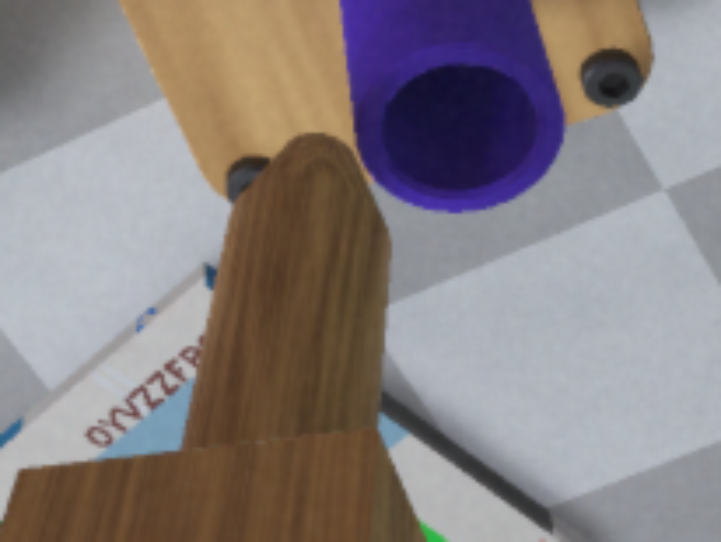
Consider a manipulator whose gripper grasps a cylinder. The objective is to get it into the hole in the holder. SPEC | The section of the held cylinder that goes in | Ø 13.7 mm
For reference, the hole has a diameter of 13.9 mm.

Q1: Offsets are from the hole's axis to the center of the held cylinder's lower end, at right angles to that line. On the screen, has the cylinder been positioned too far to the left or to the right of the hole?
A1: It has been positioned too far to the left.
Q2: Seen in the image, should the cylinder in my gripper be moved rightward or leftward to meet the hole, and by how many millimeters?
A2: Rightward, 12.7 mm
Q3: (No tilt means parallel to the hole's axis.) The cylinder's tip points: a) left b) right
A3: b
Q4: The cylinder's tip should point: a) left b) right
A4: a
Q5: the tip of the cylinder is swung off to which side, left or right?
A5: right
